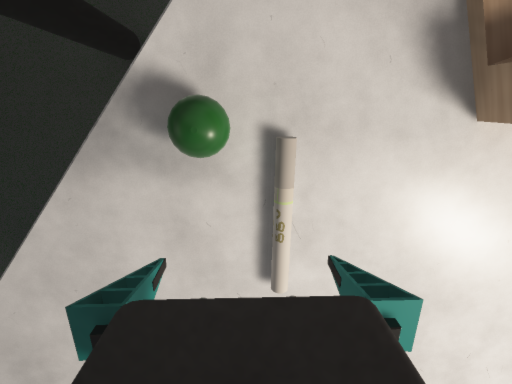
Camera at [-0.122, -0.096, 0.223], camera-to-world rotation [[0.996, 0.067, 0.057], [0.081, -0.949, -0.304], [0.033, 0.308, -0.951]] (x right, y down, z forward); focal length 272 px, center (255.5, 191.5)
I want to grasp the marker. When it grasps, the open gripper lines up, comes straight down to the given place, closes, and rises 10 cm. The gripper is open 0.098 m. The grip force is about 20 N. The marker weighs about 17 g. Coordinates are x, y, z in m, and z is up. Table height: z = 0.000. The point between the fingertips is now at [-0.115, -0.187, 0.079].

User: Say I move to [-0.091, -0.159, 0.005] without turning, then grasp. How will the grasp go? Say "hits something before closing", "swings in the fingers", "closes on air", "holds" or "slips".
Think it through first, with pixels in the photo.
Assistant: Open fingertips: [219, 186] and [336, 185]
Their height above the table: 0.005 m
Way in: clear.
The fingers overlap it by 0.011 m from their tips.
Width at the pads: 0.015 m
Once gripped, the pads press on it head-on.
Weight: about 17 g
Center of mass: [282, 219], 0.029 m horizontally from the middle of where it's gripped
The pads can hold that.
Answer: holds

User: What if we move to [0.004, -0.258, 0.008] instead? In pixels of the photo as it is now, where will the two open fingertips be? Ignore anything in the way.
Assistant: [315, 292] and [416, 290]

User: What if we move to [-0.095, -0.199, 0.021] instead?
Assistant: [211, 237] and [329, 236]

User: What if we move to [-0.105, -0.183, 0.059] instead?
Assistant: [189, 241] and [334, 239]

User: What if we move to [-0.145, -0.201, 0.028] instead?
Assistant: [146, 240] and [270, 238]
